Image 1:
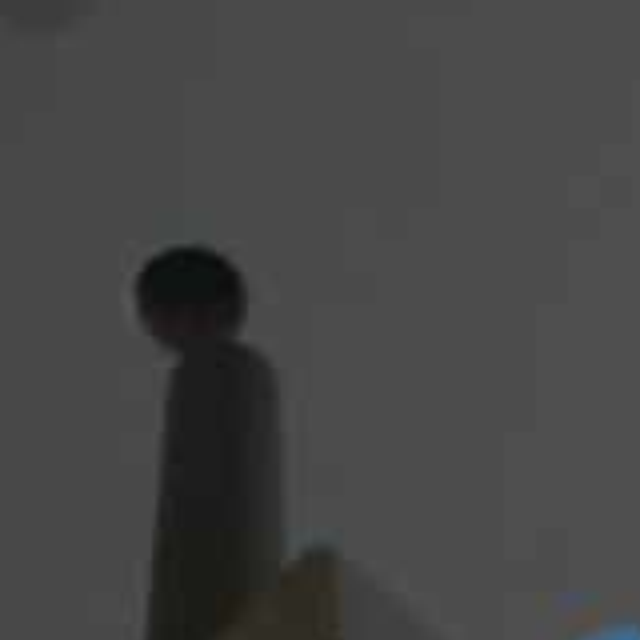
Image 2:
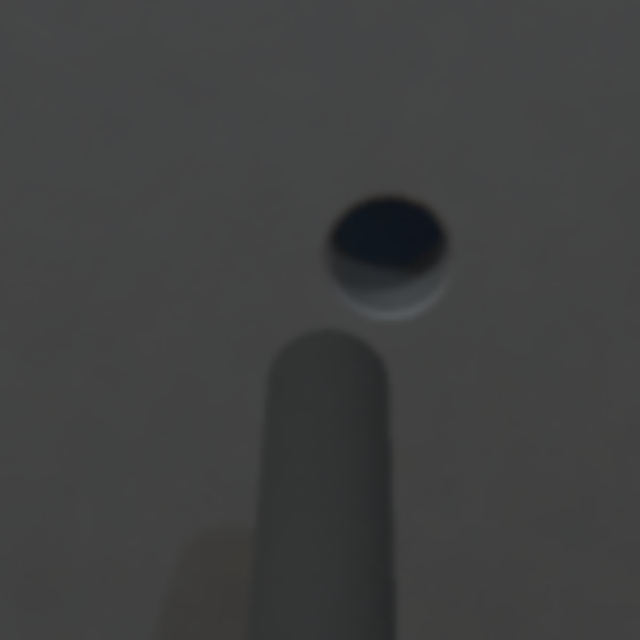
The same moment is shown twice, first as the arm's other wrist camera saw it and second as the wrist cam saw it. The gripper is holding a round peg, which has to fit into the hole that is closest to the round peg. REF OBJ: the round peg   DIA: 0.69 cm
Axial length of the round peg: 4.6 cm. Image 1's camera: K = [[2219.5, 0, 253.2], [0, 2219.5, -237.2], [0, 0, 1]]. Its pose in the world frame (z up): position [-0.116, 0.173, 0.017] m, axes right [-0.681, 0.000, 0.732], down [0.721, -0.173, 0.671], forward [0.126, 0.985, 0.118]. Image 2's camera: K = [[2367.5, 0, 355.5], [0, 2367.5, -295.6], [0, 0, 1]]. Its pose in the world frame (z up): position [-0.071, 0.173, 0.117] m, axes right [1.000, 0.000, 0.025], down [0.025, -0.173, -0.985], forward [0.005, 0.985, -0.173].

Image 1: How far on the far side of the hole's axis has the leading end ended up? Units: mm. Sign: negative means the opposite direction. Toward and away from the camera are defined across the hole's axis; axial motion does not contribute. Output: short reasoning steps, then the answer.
Image 1: leading end at (223, 394), hole at (186, 301)
Image 2: leading end at (328, 387), hole at (389, 257)
Let g be the gap along the axis, d the offset away from image 1's camera, and s the offset to the right in image 1
s ≈ 2.7 mm
In image 1 it looks 5.2 mm out along the axis: 0.4 g + 0.92 d - 0.02 s = 5.2
In image 2 it looks 6.9 mm out along the axis: 0.39 g - 0.55 d - 0.74 s = 6.9
Solving: g = 19.1 mm, d = -2.6 mm
Answer: -2.6
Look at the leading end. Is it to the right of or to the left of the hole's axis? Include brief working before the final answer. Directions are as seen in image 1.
Leading end at (223, 394), hole at (186, 301)
Gap along the axis ≈ 19.1 mm
Pushed straight in, it lands at (227, 267)
Its miss has a component of 39.1 px right
Scale that way ≈ 14.7 px/mm
Offset = 39.1 / 14.7 = 2.7 mm
Answer: right
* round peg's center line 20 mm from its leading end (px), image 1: (218, 573)
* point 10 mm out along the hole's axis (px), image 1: (182, 365)
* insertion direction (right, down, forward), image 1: [0.00, -0.17, 0.98]
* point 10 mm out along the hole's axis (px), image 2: (391, 324)
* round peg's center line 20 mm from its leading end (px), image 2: (323, 579)
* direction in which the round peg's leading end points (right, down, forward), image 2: [0.00, -0.17, 0.98]
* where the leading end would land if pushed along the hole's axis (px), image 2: (331, 250)
